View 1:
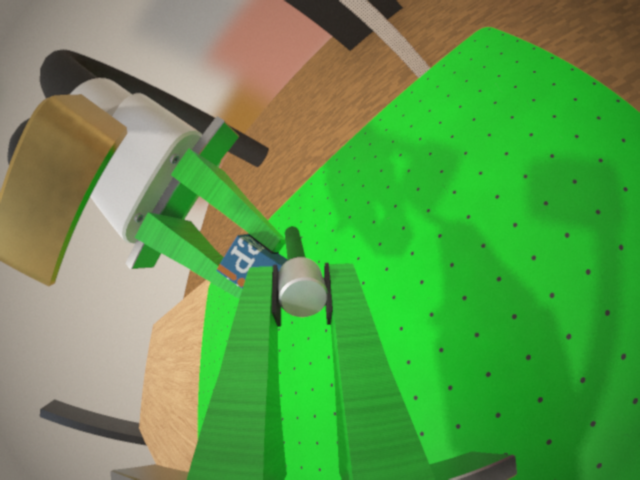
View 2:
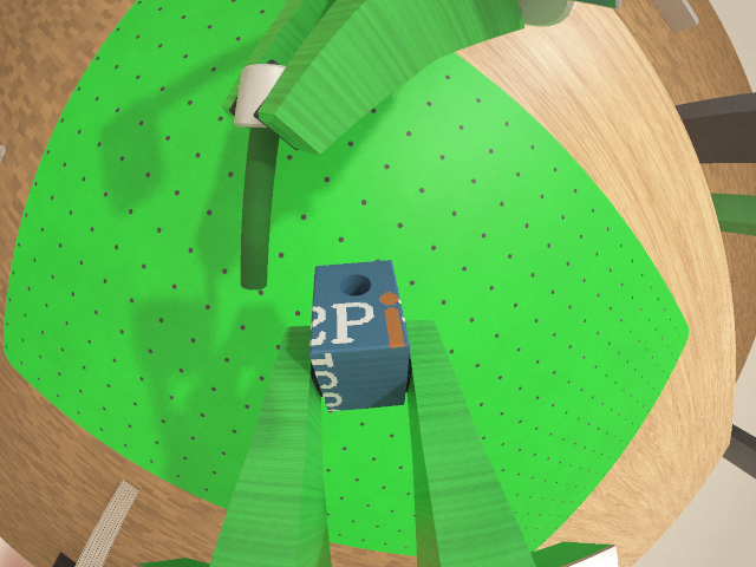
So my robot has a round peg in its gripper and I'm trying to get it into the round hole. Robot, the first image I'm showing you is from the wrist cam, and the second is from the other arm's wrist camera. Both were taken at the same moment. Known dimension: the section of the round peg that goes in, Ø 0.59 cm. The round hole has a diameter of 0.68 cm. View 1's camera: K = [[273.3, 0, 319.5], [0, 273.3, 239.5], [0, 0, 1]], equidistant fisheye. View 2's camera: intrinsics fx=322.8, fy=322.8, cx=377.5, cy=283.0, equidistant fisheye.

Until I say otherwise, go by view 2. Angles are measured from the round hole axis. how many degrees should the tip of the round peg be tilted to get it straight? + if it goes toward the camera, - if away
-14°
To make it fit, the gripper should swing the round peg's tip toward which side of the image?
Right
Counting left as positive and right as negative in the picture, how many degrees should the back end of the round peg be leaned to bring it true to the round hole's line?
16°
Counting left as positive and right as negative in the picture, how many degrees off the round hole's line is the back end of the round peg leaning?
-16°
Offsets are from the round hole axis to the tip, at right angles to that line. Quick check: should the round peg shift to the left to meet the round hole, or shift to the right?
It should shift to the right.
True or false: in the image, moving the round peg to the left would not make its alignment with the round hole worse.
False
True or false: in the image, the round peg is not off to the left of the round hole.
False
